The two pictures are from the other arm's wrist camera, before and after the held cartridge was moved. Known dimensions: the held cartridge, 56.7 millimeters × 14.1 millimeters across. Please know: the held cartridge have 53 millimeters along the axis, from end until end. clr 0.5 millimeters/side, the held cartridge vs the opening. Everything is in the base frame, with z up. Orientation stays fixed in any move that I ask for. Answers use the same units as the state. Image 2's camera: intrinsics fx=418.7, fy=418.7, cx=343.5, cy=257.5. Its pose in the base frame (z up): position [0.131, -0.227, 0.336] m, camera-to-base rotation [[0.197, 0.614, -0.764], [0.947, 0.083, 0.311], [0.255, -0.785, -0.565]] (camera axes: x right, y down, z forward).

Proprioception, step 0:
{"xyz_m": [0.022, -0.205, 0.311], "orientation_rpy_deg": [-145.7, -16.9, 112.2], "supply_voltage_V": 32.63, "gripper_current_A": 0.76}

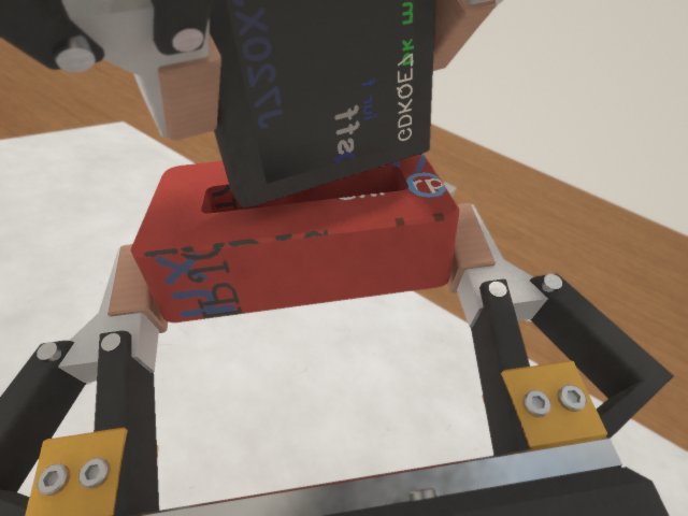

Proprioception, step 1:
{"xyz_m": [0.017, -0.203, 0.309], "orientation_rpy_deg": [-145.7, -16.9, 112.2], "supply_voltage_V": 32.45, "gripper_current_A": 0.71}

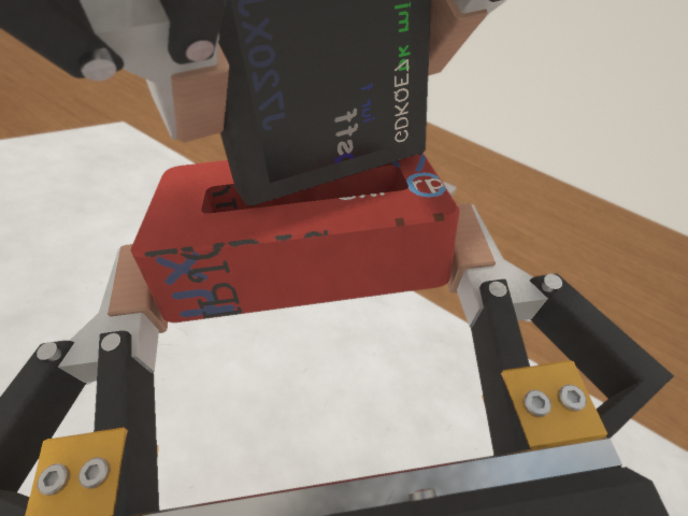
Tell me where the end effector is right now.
[0.017, -0.203, 0.309]

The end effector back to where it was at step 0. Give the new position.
[0.022, -0.205, 0.311]
